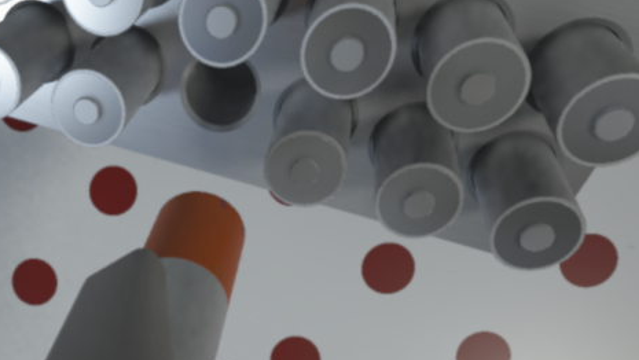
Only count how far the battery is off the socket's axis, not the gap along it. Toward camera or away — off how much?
4.3 mm away from the camera.
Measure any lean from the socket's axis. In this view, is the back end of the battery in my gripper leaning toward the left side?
No
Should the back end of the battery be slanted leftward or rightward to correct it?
It should be slanted leftward.
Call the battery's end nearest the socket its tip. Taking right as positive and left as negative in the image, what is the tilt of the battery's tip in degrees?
-2°
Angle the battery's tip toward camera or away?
away
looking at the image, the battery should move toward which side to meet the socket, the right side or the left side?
the left side
